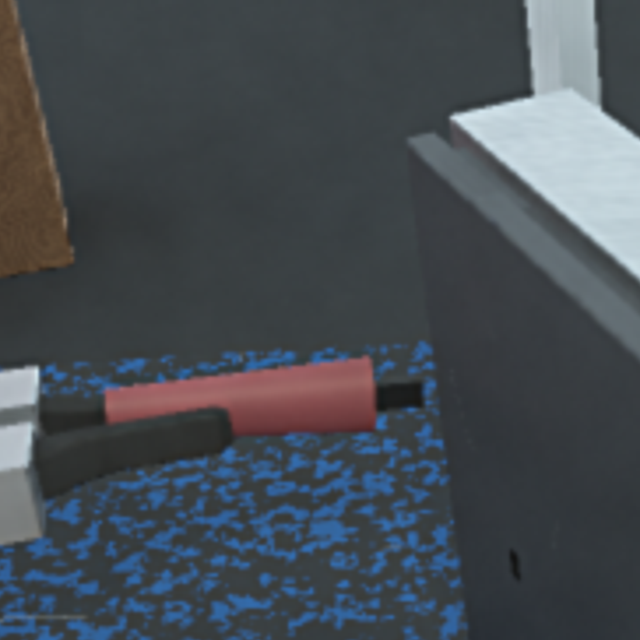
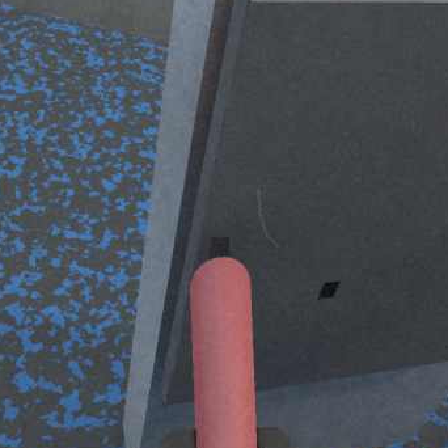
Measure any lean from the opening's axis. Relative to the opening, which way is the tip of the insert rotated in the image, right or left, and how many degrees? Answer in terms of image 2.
Right, 10 degrees
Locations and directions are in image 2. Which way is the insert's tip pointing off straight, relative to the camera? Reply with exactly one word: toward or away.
away
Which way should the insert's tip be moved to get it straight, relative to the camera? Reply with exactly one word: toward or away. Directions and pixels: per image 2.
toward
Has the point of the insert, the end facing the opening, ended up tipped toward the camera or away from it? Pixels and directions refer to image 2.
Away from it
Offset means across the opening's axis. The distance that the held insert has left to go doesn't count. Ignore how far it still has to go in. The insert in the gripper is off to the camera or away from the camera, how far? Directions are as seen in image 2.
To the camera, 28.5 mm.
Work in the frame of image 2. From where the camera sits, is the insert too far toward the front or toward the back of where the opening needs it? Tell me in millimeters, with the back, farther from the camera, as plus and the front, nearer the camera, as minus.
-28.5 mm
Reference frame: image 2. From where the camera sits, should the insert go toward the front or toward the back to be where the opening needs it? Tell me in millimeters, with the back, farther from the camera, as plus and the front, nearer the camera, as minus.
+28.5 mm
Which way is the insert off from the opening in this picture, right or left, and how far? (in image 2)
Left, 14.9 mm
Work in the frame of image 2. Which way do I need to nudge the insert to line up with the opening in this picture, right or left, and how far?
Right, 14.9 mm
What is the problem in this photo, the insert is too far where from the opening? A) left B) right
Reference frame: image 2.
A
